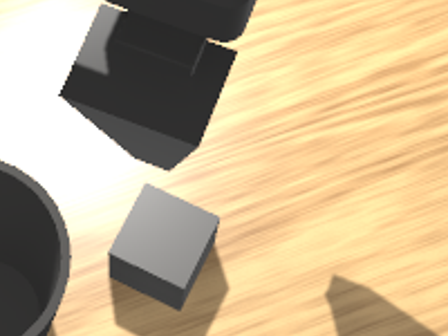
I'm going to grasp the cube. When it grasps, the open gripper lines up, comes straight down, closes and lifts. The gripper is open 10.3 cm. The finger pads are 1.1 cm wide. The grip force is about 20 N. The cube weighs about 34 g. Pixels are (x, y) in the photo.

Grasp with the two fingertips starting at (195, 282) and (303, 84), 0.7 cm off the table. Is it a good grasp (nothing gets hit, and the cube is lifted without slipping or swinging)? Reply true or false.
false
